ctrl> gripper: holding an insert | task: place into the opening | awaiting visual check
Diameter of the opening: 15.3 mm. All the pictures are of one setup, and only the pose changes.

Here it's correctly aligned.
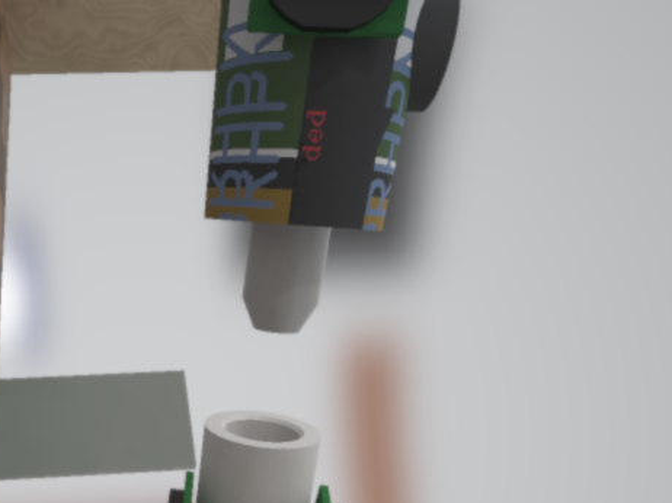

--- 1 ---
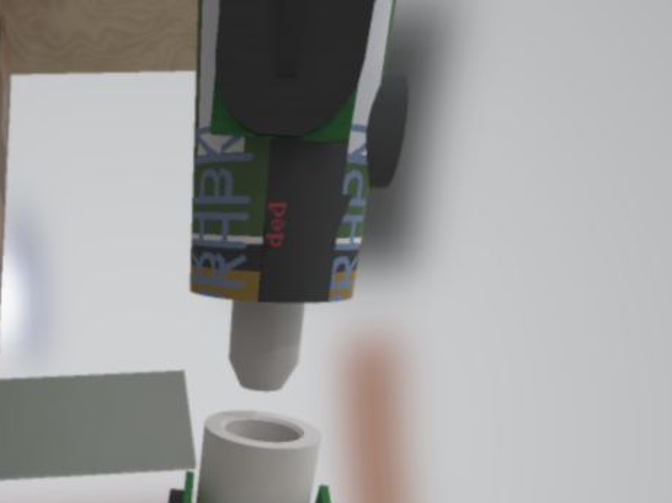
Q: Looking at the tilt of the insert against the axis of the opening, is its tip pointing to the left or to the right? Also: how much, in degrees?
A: right, 2.6 degrees
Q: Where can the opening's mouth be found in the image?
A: (262, 427)
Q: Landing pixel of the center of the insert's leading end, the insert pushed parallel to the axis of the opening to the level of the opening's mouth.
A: (256, 418)

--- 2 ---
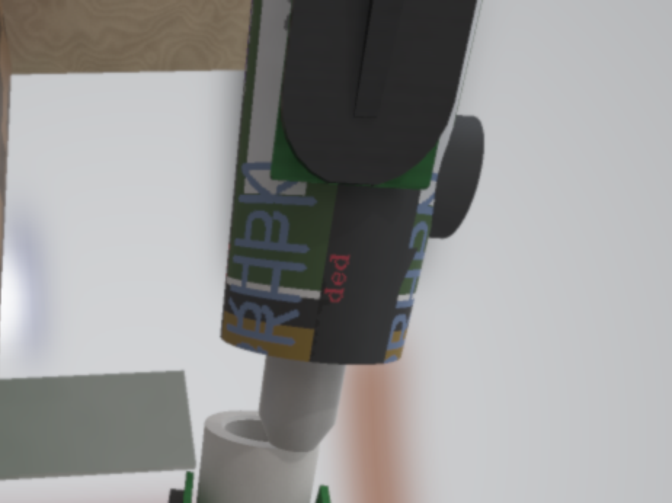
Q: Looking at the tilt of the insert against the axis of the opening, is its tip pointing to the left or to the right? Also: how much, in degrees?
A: 0.0 degrees
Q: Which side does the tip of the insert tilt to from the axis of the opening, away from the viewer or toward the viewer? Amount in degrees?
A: 0.0 degrees
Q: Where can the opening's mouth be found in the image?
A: (262, 427)
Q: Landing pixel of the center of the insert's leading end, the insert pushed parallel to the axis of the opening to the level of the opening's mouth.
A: (292, 444)

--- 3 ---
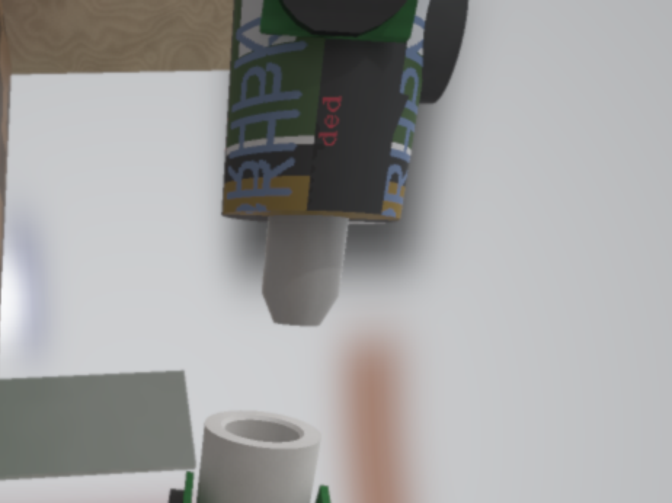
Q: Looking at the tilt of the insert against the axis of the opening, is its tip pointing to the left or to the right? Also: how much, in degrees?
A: right, 2.3 degrees
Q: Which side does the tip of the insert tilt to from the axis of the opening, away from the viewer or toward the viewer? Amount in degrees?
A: toward, 3.6 degrees
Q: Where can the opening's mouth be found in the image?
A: (262, 427)
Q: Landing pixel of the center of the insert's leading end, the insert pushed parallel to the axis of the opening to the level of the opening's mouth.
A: (280, 429)
